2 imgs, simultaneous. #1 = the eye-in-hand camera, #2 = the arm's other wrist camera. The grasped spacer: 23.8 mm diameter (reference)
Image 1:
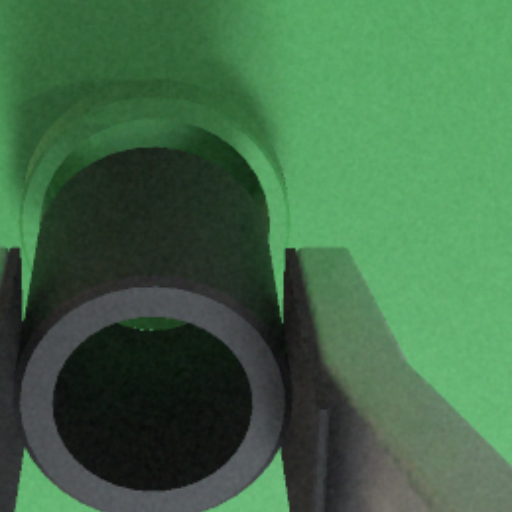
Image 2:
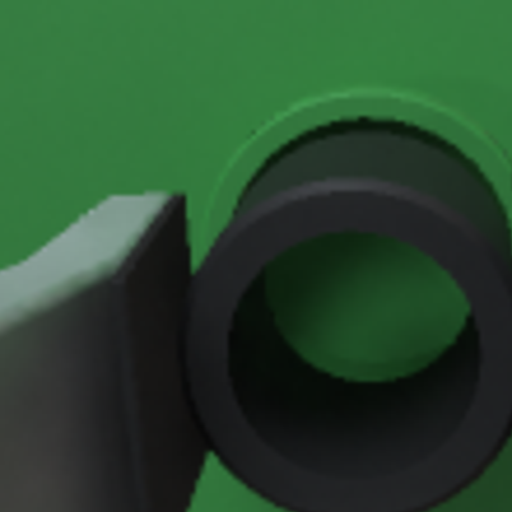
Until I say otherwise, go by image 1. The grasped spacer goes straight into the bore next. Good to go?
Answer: Yes. It's lined up and straight, so guide it straight in.
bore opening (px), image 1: [154, 227]
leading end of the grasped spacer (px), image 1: [152, 256]
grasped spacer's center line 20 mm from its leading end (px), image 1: [152, 347]
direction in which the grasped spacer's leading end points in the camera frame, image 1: [0.00, -0.41, 0.91]
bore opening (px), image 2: [369, 262]
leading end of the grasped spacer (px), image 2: [368, 278]
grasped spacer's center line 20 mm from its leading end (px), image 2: [359, 326]
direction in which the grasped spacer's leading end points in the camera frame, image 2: [-0.11, -0.02, 0.99]
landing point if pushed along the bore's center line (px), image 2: [372, 263]
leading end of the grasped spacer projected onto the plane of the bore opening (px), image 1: [153, 226]
